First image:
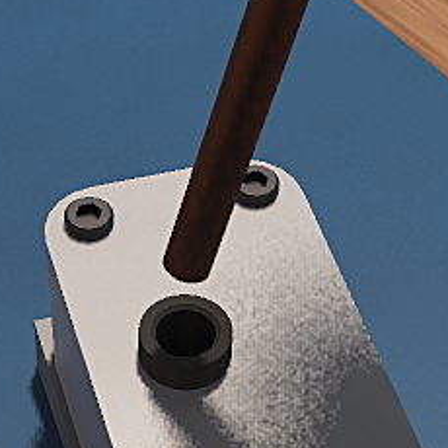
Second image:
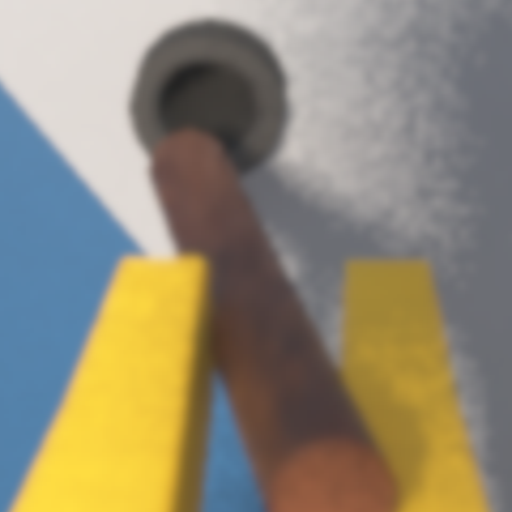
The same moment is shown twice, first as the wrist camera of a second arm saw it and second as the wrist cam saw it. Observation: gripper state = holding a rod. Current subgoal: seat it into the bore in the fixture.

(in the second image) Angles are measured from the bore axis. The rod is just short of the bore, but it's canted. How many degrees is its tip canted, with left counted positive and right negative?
+7°
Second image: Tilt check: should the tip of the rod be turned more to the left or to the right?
right
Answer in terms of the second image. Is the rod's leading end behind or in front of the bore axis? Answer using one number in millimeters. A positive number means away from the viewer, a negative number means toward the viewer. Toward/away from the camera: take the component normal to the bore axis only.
0
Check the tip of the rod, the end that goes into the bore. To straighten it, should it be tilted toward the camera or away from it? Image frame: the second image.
Toward the camera
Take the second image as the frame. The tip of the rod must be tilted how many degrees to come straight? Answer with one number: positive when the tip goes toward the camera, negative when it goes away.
+13°
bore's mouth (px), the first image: (185, 330)
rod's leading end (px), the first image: (185, 268)
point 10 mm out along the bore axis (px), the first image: (188, 268)
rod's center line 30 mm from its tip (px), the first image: (271, 20)
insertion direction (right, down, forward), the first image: [-0.04, 0.57, 0.82]
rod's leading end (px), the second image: (188, 169)
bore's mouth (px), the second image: (206, 111)
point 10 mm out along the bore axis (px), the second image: (191, 166)
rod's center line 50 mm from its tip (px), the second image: (272, 363)
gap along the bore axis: 10 mm
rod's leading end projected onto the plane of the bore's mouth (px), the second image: (203, 113)
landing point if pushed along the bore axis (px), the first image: (183, 330)
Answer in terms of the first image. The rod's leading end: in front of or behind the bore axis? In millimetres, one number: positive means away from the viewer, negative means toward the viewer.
0
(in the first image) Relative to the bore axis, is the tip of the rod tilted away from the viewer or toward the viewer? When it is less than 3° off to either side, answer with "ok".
toward
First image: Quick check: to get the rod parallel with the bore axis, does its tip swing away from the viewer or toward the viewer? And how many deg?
away, 7°
